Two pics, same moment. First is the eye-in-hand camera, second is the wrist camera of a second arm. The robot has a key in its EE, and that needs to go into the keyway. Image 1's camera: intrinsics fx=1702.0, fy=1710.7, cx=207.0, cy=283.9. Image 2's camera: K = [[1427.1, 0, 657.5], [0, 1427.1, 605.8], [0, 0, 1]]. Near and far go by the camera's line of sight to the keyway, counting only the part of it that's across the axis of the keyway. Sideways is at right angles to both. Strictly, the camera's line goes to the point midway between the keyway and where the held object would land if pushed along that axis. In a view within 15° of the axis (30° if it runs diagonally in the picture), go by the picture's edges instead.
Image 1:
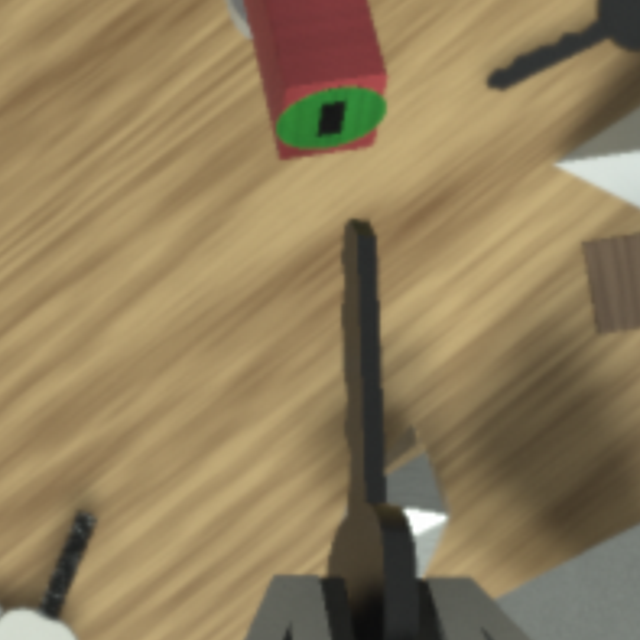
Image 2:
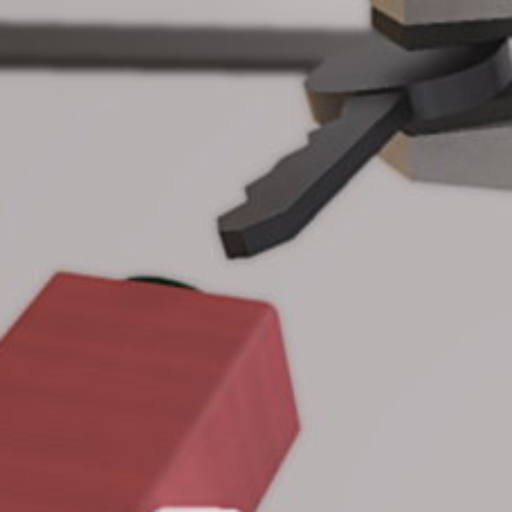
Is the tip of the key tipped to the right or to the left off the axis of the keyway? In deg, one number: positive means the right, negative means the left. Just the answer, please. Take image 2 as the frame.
-5.9

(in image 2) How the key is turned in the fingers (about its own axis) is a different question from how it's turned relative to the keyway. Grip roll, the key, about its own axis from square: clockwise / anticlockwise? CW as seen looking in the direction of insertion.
Clockwise

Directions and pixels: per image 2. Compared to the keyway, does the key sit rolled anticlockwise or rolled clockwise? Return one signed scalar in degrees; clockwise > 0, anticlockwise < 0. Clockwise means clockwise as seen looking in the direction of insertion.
12.5

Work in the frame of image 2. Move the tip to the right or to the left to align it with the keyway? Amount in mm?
Right, 1 mm

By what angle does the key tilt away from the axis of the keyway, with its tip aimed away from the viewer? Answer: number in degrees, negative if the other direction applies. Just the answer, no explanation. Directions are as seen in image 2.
-8.9

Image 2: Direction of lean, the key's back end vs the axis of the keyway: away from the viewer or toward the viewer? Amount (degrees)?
Away, 8.9 deg
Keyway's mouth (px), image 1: [331, 118]
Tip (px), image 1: [356, 223]
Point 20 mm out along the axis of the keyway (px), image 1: [372, 286]
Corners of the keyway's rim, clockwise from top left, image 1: [321, 103], [346, 99], [341, 133], [316, 136]
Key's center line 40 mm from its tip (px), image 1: [368, 604]
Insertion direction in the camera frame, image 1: [-0.18, -0.89, 0.43]
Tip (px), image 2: [233, 245]
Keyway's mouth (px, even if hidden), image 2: [181, 355]
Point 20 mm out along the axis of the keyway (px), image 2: [292, 190]
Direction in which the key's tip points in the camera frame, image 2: [-0.17, 0.59, -0.79]
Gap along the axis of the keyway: 12 mm
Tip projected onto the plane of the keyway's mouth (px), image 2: [161, 349]
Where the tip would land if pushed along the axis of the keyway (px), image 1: [332, 124]

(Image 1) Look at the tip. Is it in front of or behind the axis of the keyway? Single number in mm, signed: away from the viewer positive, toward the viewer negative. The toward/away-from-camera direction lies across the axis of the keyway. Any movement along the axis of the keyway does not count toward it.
1

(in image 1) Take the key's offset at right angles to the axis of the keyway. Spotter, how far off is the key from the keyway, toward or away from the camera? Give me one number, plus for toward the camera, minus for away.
-1 mm
